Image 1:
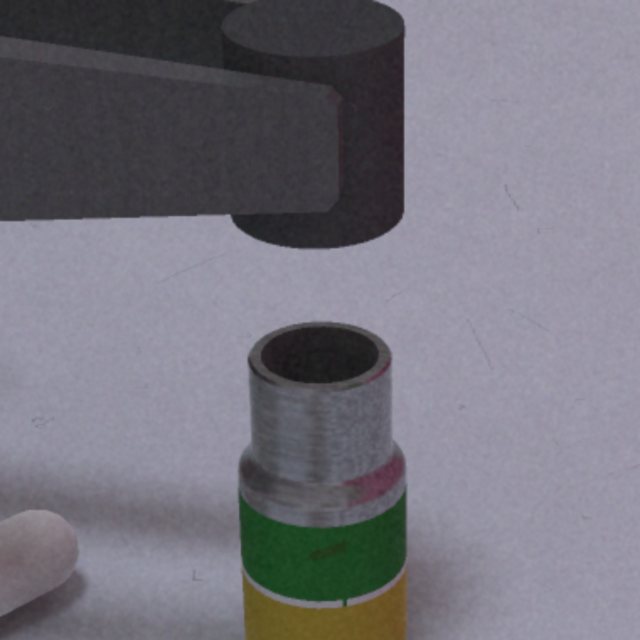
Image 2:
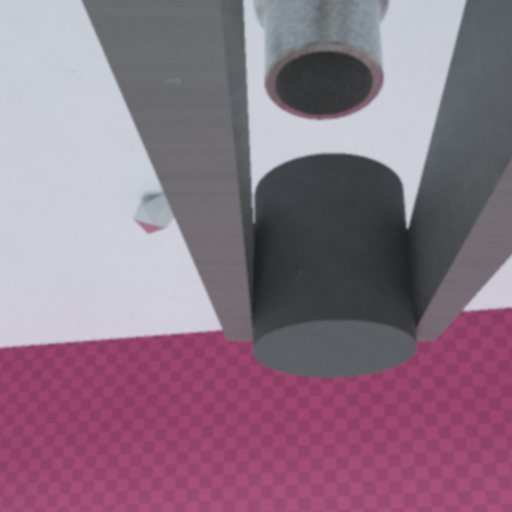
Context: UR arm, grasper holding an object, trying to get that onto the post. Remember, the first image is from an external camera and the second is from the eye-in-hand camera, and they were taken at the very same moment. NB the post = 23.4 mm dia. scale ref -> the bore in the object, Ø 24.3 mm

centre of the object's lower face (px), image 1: (317, 212)
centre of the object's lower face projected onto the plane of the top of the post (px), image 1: (320, 353)
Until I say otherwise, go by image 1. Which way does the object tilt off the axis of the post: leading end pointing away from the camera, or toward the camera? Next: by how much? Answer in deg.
0 degrees
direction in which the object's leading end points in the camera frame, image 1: [0.00, 0.84, 0.54]
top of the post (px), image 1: (319, 354)
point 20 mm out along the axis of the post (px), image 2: (326, 171)
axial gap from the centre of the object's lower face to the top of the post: 0.0251 m
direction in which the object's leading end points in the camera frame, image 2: [0.00, -0.90, 0.44]
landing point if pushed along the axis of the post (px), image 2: (324, 84)
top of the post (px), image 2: (323, 84)
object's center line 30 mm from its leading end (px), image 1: (313, 25)
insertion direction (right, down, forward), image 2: [0.00, -0.90, 0.43]
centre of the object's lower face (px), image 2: (328, 194)
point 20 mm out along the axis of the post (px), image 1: (317, 242)
